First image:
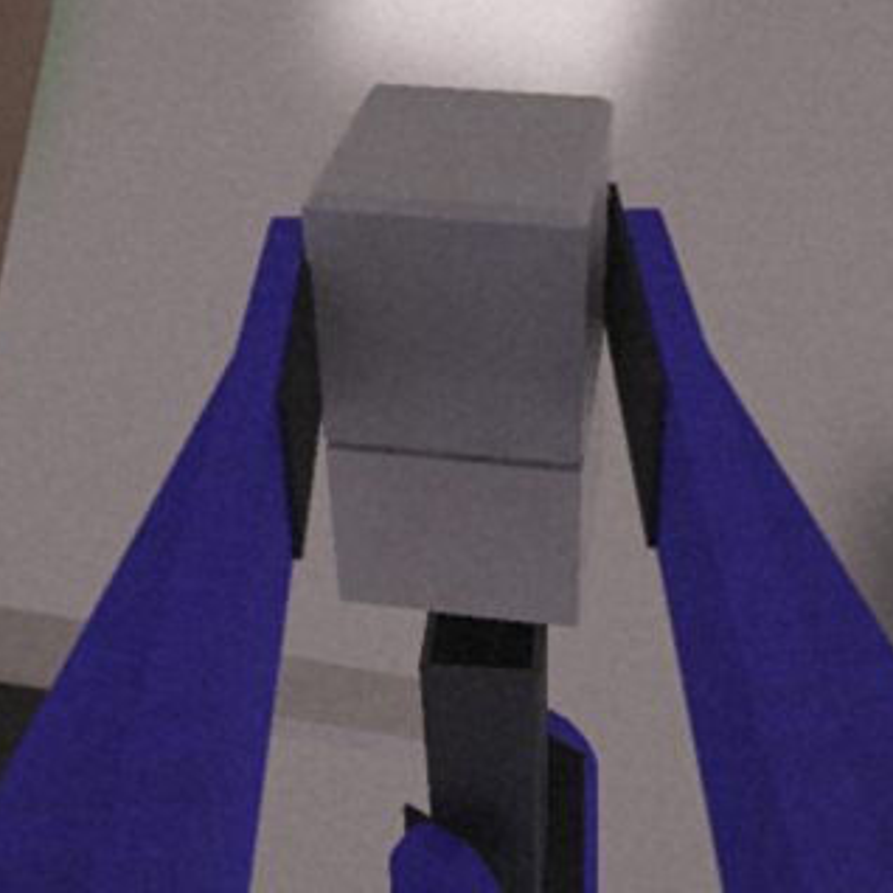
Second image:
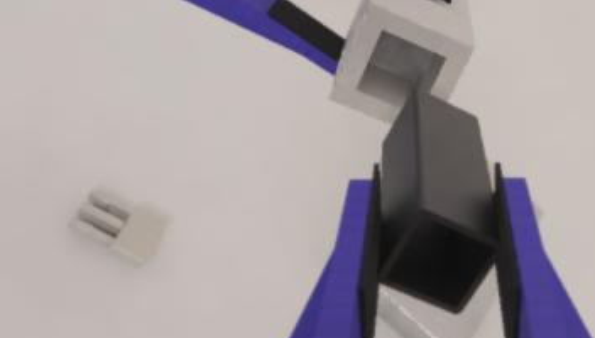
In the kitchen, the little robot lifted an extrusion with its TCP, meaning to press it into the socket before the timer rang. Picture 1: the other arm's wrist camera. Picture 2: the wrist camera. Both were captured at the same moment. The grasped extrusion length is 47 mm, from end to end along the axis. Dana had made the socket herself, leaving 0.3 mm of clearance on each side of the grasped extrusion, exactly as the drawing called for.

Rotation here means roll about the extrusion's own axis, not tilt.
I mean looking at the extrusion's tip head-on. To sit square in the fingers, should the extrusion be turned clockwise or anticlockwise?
Clockwise
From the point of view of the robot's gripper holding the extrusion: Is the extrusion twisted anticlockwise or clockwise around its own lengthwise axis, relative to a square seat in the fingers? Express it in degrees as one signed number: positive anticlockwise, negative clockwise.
-28.9
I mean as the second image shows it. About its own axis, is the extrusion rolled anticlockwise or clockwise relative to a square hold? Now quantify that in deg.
Clockwise, 28.9°
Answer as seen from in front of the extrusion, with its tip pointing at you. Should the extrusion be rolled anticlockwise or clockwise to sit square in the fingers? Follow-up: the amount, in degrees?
Clockwise, 28.9°
